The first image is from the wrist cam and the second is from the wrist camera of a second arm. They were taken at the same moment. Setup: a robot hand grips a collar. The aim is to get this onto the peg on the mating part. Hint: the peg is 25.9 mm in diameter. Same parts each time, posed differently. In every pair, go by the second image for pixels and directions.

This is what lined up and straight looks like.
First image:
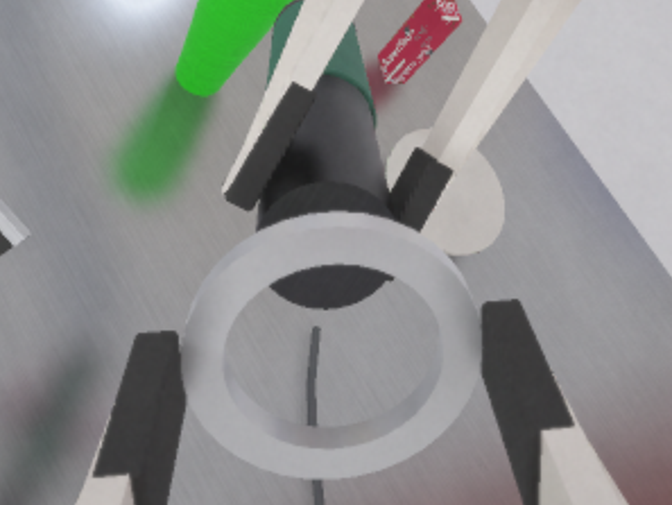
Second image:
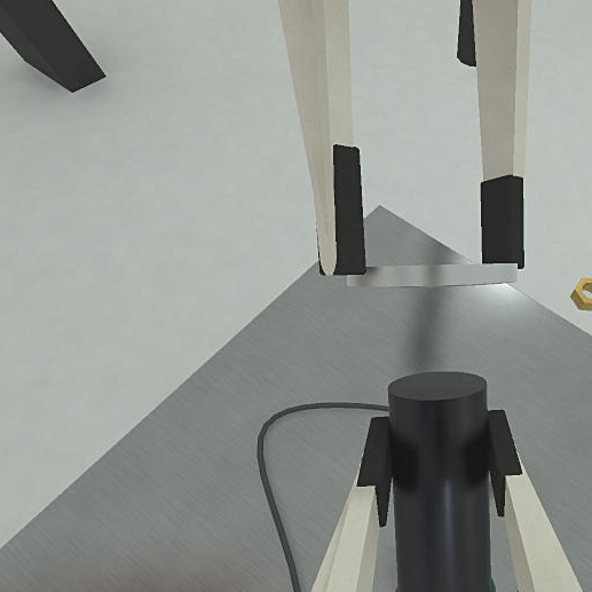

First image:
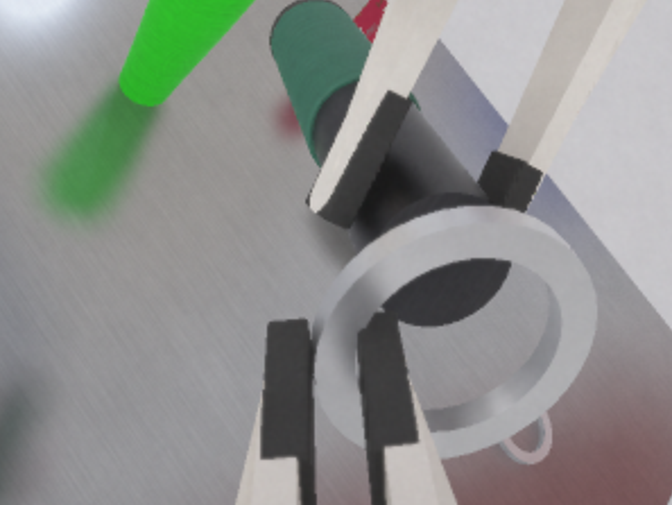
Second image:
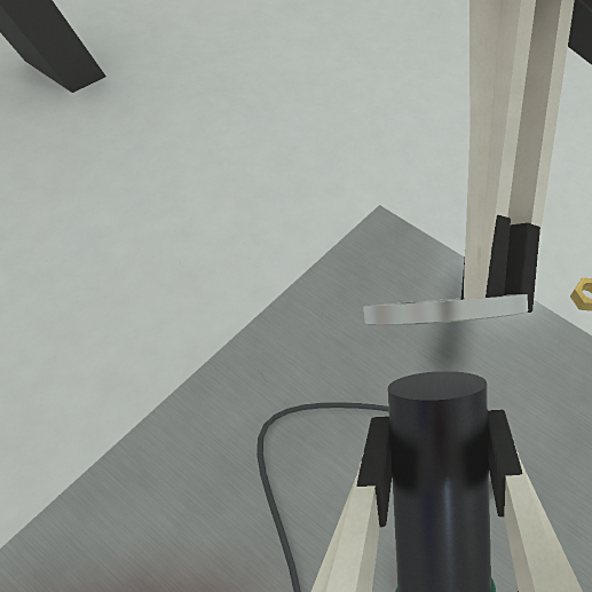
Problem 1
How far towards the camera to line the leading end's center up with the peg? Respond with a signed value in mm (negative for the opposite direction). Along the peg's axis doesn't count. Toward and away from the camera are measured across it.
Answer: 2.5

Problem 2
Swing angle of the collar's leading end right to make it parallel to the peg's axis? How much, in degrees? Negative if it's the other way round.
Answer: -2

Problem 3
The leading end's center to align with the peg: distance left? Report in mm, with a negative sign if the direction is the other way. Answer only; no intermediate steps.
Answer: 3.2
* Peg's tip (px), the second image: [437, 384]
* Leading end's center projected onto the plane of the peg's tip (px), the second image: [449, 380]

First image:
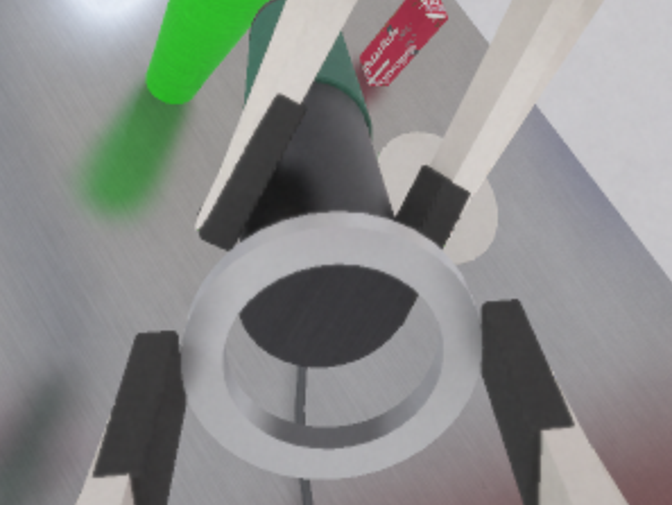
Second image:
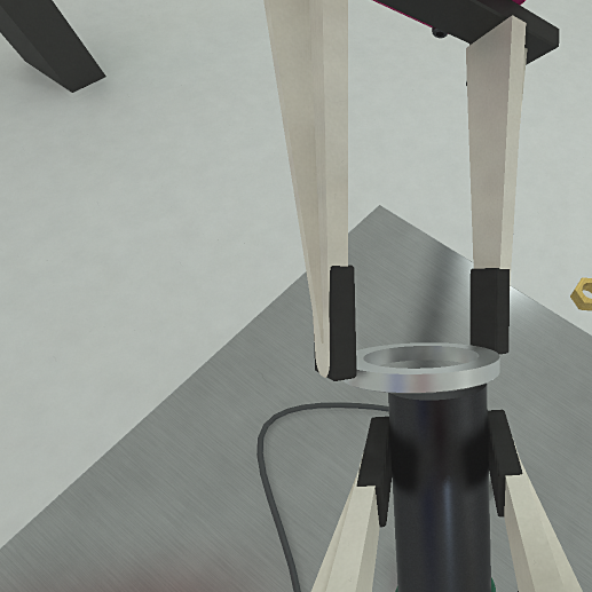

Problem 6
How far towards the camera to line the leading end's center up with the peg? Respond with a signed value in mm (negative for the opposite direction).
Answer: 5.3

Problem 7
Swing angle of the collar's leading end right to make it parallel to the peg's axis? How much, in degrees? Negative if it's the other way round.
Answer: 2

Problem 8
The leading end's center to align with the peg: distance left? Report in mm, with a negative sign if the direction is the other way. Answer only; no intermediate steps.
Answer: -4.0
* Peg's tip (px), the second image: [437, 384]
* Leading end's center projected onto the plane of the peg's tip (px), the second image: [422, 379]

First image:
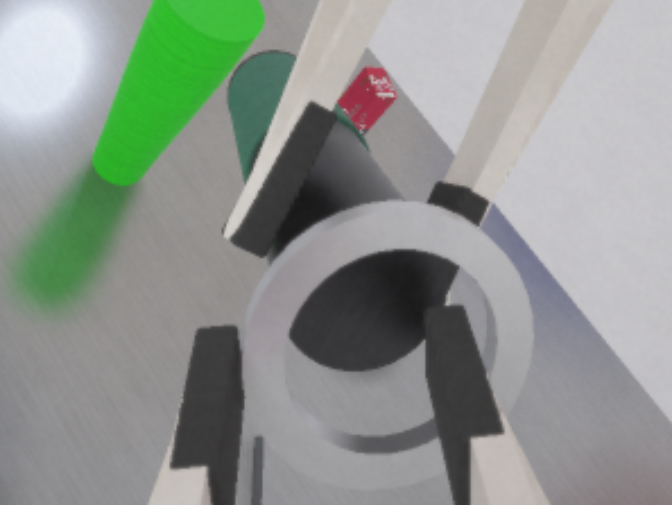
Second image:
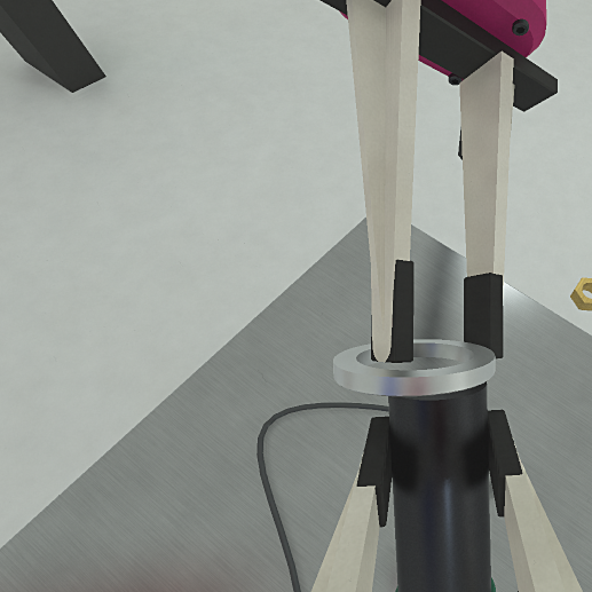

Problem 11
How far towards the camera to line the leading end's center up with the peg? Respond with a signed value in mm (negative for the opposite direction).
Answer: 4.2

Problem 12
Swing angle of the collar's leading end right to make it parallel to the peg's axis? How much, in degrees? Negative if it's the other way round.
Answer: 2

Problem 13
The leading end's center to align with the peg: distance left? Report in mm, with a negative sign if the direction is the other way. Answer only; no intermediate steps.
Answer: -5.5
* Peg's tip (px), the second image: [437, 384]
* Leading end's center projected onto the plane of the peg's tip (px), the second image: [416, 380]

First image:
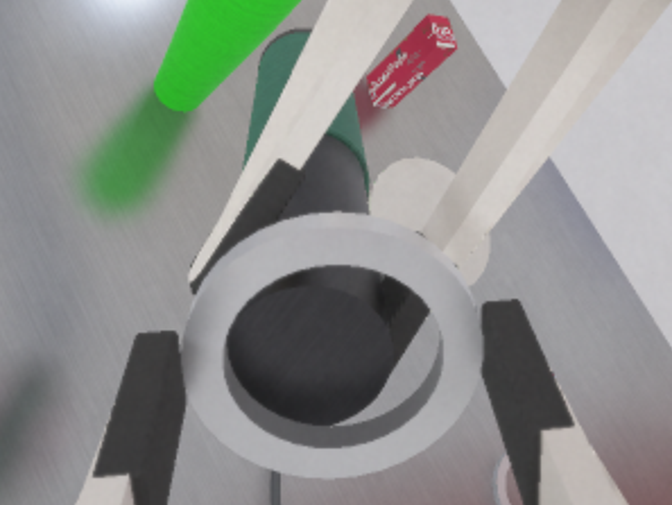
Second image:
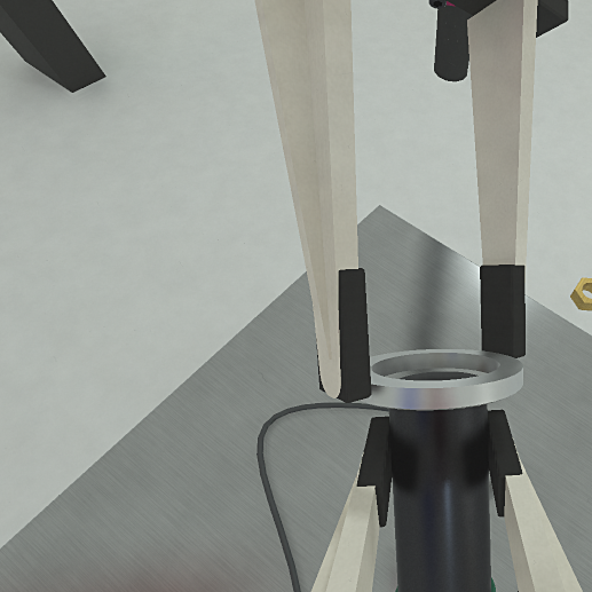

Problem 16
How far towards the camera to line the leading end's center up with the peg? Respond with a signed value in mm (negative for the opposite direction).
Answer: -6.3

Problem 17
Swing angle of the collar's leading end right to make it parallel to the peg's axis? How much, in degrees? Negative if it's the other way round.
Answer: 1

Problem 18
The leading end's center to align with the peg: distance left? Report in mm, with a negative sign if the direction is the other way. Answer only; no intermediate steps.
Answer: -0.3
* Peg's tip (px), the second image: [437, 384]
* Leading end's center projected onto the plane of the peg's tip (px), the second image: [436, 391]
